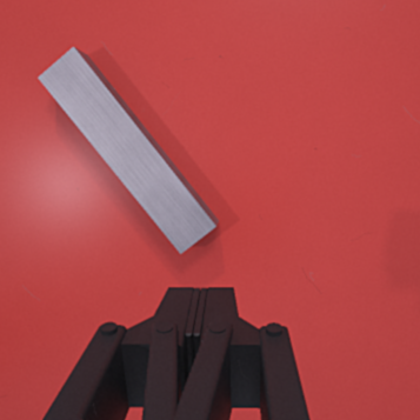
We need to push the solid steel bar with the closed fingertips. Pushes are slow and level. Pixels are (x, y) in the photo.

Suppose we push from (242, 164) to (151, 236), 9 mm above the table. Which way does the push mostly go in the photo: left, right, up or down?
left

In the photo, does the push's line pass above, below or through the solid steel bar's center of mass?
Below it

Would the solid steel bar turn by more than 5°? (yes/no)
yes
